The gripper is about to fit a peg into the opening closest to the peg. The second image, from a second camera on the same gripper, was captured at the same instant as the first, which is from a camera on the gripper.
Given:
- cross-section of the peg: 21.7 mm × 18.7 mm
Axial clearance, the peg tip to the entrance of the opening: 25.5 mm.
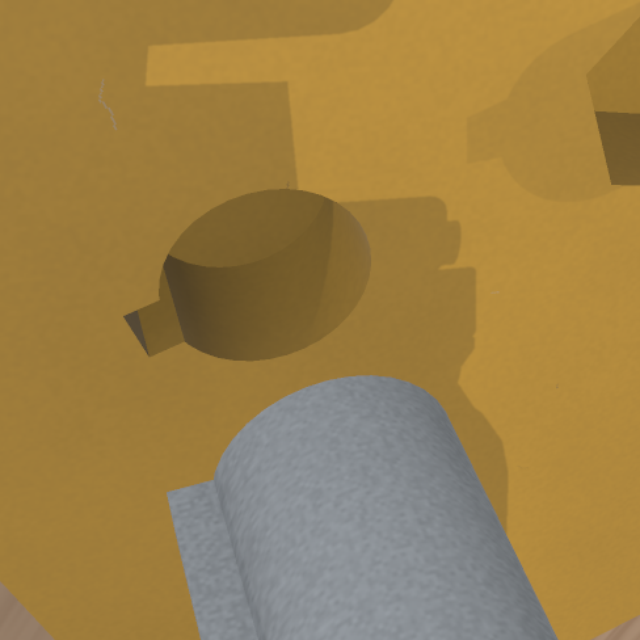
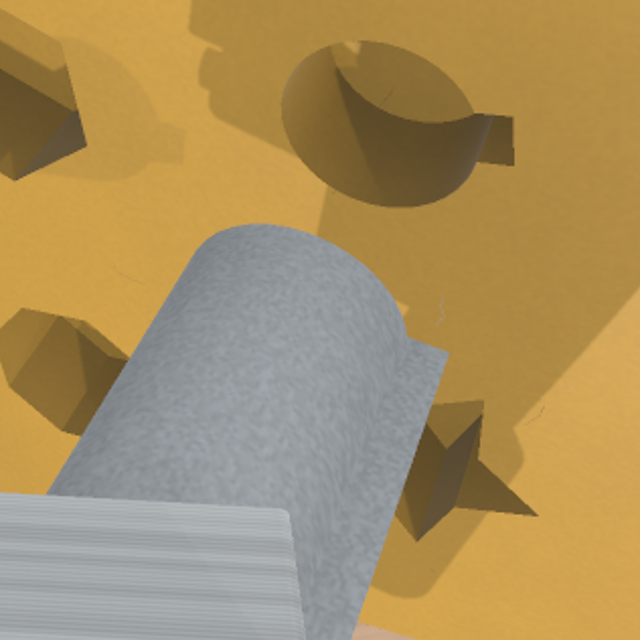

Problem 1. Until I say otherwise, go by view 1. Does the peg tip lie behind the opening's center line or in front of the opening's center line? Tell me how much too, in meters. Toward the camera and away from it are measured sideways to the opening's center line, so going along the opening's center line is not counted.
In front, 0.0009 m

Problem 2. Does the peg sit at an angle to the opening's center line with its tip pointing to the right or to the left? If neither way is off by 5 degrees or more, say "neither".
neither

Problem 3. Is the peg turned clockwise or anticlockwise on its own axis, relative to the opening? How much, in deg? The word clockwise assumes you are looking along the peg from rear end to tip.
Clockwise, 15 degrees

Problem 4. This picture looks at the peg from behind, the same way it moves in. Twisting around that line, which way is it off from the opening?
Clockwise.
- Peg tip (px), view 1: [336, 469]
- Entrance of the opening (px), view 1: [268, 278]
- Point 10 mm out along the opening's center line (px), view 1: [295, 347]
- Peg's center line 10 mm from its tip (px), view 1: [374, 569]
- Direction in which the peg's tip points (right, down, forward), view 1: [-0.38, -0.58, 0.72]
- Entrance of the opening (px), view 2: [376, 127]
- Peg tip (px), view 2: [292, 314]
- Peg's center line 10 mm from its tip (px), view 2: [248, 404]
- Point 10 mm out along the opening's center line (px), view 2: [345, 190]
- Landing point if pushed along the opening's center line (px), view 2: [381, 136]
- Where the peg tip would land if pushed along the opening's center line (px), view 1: [261, 272]

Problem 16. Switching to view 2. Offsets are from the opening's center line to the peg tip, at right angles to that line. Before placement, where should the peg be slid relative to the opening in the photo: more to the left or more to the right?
It should be slid more to the left.

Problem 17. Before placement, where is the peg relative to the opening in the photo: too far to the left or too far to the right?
It's too far to the right.
